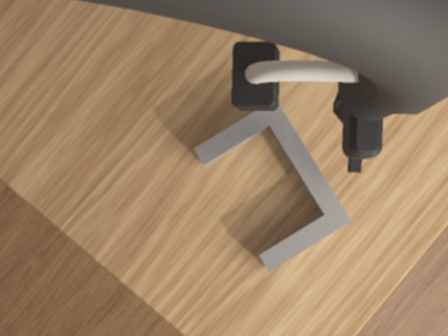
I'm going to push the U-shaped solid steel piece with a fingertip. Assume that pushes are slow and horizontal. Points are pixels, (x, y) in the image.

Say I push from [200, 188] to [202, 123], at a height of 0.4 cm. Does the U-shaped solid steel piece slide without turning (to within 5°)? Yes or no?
No
